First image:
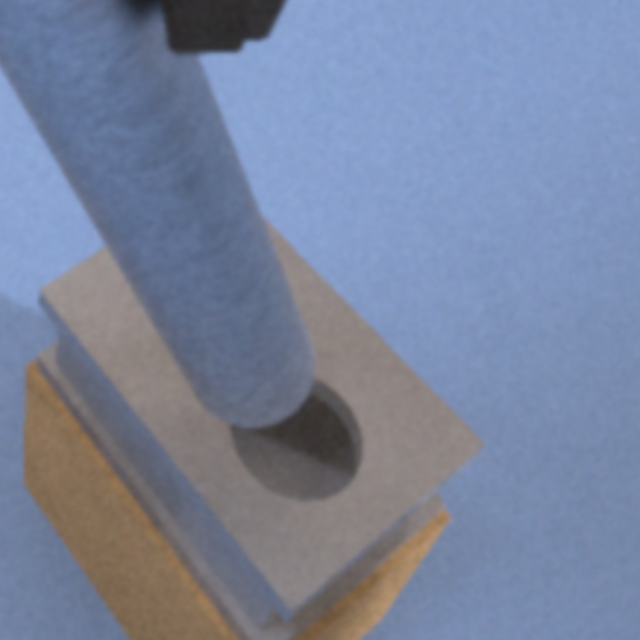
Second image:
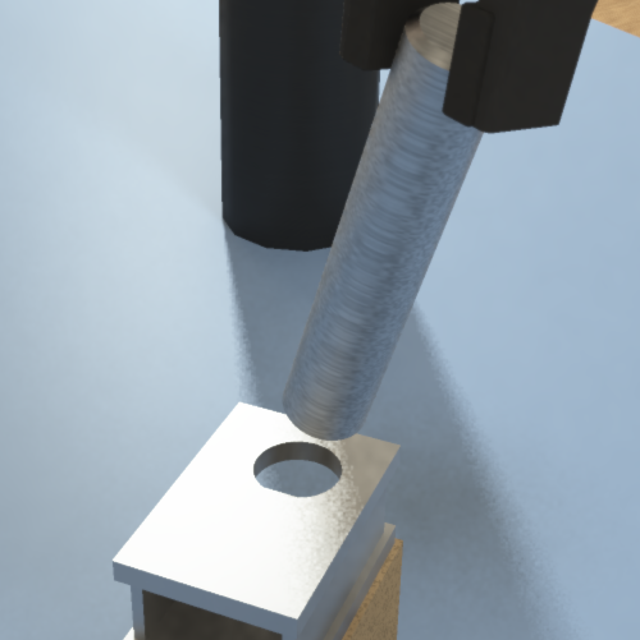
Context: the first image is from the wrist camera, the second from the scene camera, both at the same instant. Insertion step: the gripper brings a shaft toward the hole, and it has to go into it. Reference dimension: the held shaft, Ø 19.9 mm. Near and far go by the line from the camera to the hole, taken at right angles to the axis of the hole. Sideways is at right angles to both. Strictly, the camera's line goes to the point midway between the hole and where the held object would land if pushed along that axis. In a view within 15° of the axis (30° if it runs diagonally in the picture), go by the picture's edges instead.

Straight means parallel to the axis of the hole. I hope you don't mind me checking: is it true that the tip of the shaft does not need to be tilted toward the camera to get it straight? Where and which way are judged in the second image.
No
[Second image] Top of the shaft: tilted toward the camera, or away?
Toward
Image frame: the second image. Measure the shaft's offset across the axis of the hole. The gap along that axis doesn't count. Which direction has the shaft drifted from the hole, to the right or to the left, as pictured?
It has drifted to the right.
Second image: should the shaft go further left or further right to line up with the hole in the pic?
further left
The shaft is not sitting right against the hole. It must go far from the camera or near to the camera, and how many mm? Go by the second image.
Far from the camera, by 9 mm.
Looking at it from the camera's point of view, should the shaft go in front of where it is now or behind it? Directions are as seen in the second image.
behind
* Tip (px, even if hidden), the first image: x=252, y=367
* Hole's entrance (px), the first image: x=296, y=433
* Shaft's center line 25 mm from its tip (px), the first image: x=217, y=295
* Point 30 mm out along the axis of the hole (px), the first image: x=329, y=350
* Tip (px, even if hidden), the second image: x=323, y=410
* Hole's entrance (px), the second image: x=297, y=468
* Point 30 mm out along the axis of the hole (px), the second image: x=298, y=367
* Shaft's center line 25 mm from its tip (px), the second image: x=348, y=340
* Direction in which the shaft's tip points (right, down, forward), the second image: [-0.23, 0.68, 0.69]
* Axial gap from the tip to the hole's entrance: 24 mm
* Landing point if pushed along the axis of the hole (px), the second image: x=320, y=493
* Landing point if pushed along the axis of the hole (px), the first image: x=232, y=432
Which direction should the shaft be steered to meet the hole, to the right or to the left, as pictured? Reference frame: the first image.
It should be steered to the right.
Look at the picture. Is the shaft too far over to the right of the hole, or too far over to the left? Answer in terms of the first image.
left
